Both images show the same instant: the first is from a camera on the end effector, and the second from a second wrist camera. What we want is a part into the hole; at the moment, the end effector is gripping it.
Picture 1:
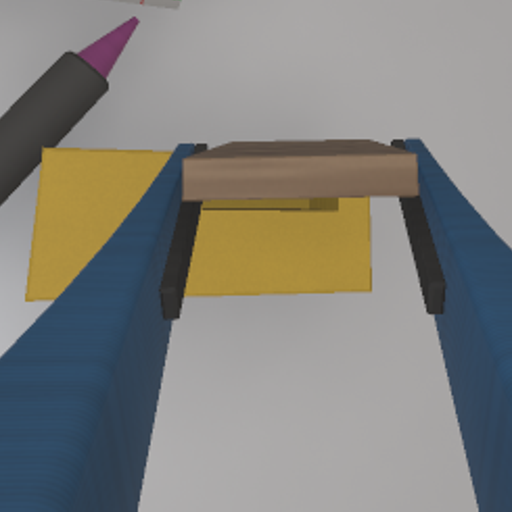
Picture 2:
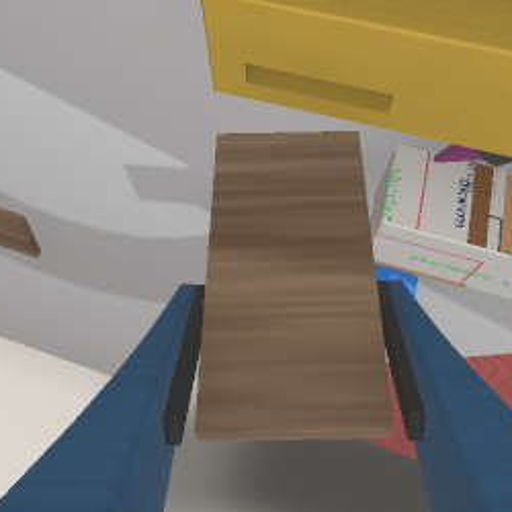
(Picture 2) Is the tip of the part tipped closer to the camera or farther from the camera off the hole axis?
farther
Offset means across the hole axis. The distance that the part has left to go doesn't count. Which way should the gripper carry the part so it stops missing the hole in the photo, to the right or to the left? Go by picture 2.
It should carry it to the right.
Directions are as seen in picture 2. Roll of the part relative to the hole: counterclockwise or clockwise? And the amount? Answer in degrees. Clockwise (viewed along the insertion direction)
counterclockwise, 3°
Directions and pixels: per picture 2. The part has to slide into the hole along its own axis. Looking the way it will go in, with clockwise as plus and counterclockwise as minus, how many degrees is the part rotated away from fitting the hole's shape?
-3°
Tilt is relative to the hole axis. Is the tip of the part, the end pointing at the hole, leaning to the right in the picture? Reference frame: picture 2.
No
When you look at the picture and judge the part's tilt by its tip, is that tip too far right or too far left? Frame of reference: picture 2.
The tip is too far left.
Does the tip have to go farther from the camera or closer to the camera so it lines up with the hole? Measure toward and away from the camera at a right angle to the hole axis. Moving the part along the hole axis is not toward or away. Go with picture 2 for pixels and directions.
closer
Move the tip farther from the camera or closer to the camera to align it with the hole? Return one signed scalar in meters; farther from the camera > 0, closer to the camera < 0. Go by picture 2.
-0.0104
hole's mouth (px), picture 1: [272, 196]
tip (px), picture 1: [299, 152]
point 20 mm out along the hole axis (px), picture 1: [294, 196]
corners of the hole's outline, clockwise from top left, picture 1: [204, 180], [337, 182], [338, 211], [202, 210]
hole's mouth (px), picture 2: [317, 88]
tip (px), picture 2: [288, 139]
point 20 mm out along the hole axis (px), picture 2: [295, 163]
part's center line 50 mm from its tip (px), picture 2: [292, 355]
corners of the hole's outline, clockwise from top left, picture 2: [244, 63], [393, 95], [388, 113], [246, 82]
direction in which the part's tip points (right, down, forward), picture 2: [-0.02, -0.79, 0.61]
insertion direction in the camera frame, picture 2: [0.25, -0.83, 0.50]
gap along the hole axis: 0.0085 m
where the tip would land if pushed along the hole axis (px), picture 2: [297, 110]
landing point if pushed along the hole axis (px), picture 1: [290, 154]
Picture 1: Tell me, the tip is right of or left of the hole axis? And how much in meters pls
right, 0.0044 m
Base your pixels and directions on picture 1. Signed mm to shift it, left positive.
4.4 mm
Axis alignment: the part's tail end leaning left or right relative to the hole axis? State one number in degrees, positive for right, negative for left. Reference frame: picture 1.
-15
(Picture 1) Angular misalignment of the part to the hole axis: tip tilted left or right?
right
